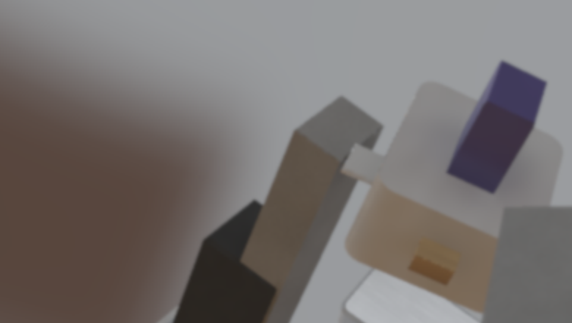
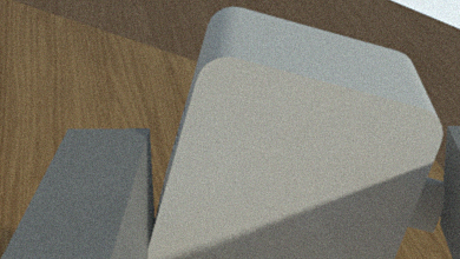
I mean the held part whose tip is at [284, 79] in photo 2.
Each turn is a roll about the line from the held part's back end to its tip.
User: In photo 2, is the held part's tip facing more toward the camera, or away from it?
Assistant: away
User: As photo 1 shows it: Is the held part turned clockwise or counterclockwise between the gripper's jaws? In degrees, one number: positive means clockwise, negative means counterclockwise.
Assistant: -17
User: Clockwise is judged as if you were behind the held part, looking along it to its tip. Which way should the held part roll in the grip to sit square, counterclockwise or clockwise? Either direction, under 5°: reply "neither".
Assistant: counterclockwise
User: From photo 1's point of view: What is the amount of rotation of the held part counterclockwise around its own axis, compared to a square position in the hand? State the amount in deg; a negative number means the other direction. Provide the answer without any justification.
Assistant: +17
